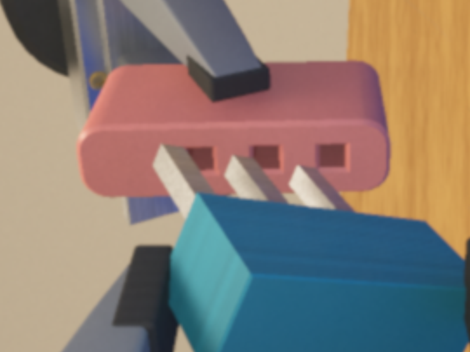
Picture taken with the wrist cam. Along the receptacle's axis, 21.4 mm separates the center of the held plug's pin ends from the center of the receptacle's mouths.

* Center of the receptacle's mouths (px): (266, 159)
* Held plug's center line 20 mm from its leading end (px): (295, 241)
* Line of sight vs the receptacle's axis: 32 degrees
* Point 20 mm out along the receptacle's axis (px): (260, 225)
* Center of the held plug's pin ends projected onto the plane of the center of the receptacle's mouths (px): (247, 101)
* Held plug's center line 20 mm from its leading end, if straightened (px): (227, 248)
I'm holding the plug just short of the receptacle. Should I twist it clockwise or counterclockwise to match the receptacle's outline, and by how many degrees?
Counterclockwise, 26 degrees.
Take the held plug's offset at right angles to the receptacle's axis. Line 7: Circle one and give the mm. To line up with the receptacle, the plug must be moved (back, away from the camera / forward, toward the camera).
Back, away from the camera, 11.4 mm
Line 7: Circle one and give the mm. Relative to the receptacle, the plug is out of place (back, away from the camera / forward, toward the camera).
Forward, toward the camera, 11.4 mm
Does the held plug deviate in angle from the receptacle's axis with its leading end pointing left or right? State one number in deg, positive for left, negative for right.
27
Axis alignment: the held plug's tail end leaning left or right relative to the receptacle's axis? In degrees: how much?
Right, 27 degrees
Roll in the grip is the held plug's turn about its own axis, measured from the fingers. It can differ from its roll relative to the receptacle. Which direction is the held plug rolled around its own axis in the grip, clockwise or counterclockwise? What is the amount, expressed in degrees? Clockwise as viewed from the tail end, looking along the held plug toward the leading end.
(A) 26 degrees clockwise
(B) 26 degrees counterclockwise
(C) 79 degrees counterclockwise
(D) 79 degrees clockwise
A
